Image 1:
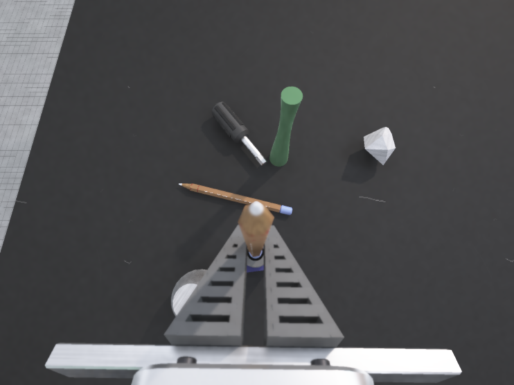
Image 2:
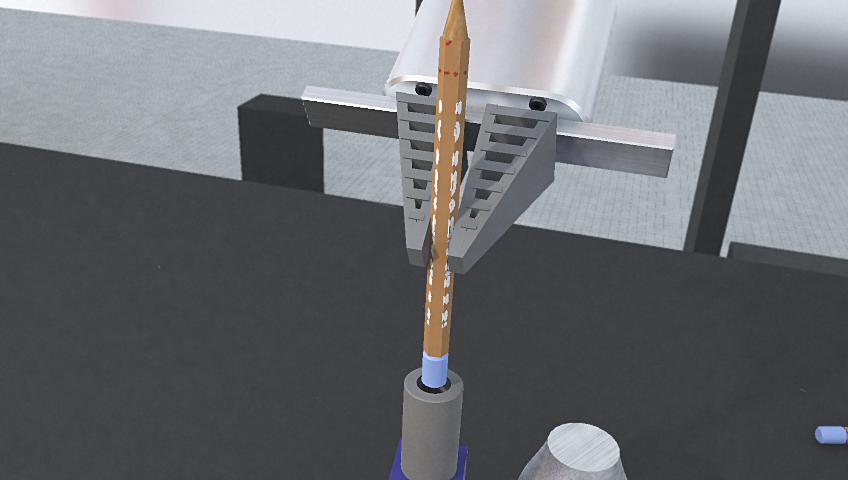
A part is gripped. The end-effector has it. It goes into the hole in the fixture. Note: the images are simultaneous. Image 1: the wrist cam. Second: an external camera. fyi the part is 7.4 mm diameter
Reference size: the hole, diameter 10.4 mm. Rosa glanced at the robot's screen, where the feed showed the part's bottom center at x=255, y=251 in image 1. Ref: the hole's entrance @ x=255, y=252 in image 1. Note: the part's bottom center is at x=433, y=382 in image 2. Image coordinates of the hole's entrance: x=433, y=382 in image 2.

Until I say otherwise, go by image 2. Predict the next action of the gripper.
It's lined up and straight, so push it straight in.
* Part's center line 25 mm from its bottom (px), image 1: x=255, y=248
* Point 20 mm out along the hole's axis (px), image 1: x=255, y=249
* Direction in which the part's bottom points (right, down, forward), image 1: [-0.01, 0.30, 0.96]
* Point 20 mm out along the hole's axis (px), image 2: x=437, y=326
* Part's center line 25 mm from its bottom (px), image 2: x=438, y=311
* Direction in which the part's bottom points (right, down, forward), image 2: [-0.04, 0.89, 0.45]
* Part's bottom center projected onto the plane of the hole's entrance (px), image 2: x=433, y=383
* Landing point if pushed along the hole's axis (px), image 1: x=255, y=251

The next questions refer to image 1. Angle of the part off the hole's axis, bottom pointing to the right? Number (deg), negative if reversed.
0
